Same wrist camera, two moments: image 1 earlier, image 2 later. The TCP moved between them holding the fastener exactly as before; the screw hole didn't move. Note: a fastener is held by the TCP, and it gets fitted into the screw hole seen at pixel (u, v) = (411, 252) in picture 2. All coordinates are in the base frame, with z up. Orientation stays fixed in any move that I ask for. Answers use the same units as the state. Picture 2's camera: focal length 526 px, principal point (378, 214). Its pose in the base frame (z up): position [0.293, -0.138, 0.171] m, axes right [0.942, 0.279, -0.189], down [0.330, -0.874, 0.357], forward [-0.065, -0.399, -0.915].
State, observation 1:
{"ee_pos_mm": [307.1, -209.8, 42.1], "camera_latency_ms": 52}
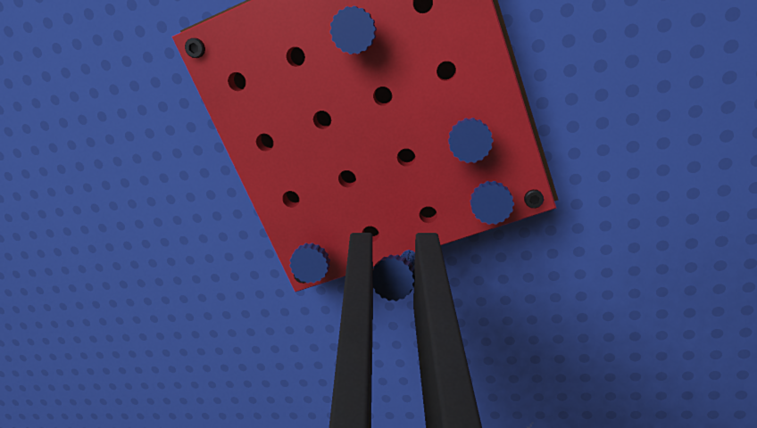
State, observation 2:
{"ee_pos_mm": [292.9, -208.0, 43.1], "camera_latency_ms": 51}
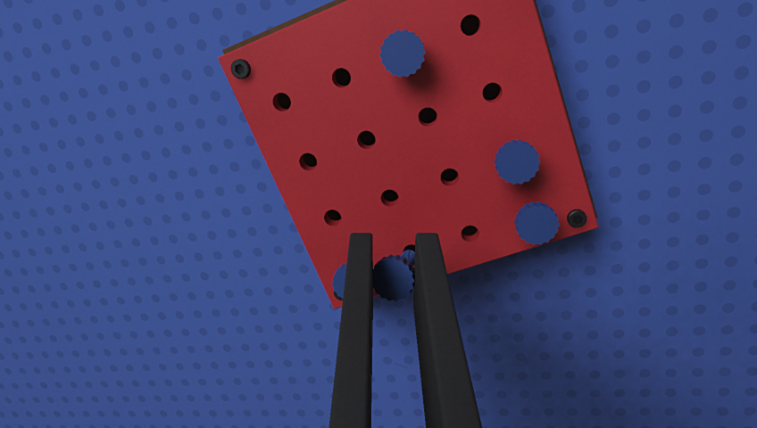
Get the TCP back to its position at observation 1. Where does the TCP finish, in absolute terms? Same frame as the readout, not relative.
[307.1, -209.8, 42.1]
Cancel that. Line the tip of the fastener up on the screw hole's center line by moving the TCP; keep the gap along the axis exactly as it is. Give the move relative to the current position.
[0.5, -0.2, 0.0]
